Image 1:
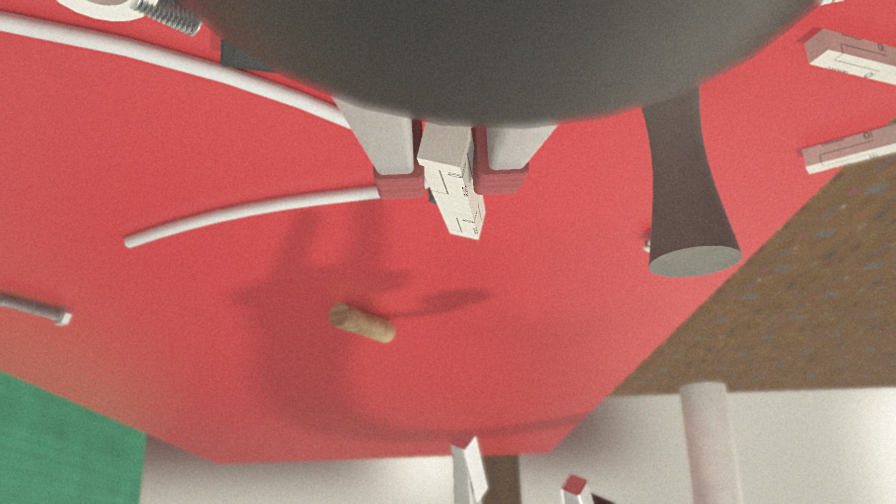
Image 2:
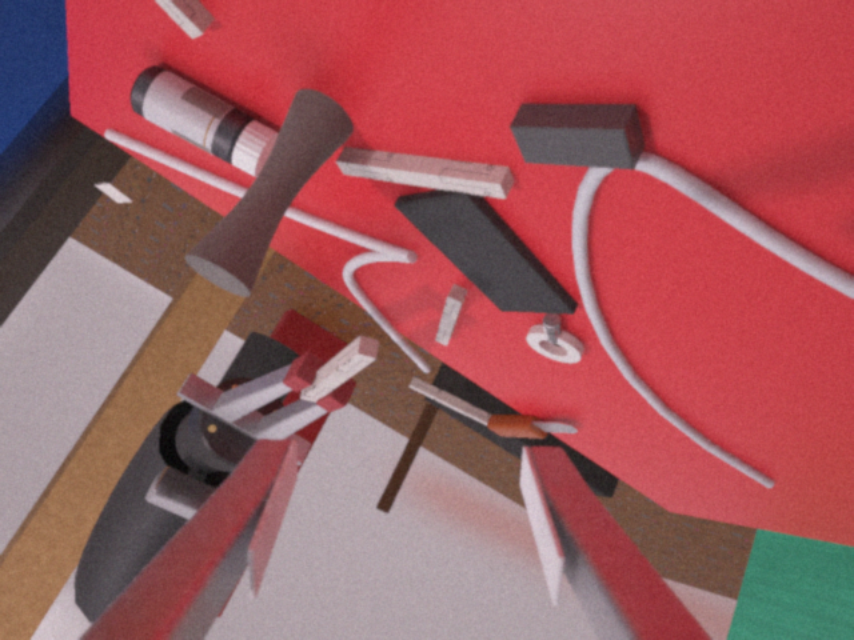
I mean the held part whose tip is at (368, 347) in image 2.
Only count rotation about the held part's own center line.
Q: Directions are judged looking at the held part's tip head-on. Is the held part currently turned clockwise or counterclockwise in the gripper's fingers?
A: Counterclockwise
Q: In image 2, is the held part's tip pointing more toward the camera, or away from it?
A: Toward
